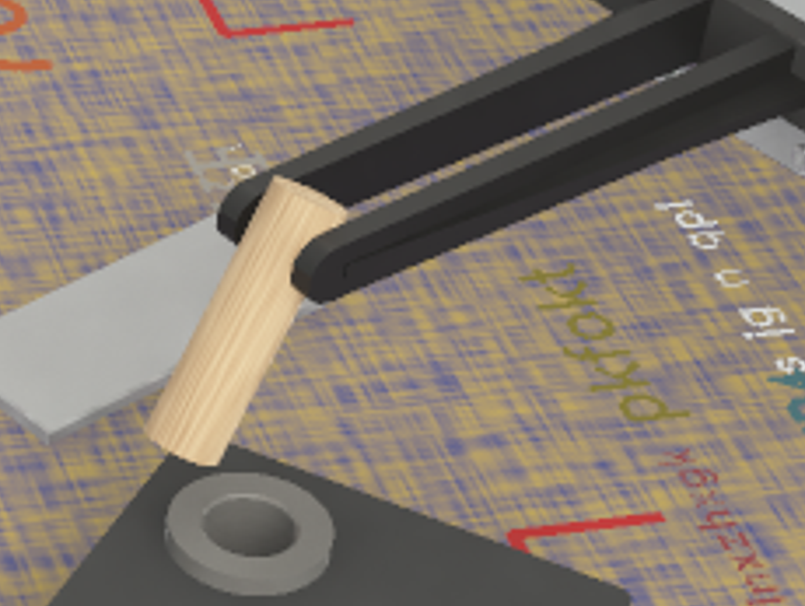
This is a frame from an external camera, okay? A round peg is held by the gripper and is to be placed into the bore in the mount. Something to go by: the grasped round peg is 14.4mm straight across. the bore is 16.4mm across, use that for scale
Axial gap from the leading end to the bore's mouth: 10.3 mm
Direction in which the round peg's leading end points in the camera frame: [-0.40, 0.85, 0.34]
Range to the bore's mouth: 64.9 cm
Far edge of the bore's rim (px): (254, 496)
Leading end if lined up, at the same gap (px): (258, 480)
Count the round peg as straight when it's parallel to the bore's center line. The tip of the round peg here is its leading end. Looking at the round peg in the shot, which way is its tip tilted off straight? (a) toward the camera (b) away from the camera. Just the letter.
a
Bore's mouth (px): (250, 524)
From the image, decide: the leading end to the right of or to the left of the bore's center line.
Left
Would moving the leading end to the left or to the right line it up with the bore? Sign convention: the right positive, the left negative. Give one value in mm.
14.2
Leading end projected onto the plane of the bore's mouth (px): (173, 491)
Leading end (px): (180, 446)
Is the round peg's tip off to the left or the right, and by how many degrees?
The left, 18°
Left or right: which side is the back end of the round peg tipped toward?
Right
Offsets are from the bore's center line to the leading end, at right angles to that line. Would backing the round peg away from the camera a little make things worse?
Yes
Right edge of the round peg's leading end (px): (217, 464)
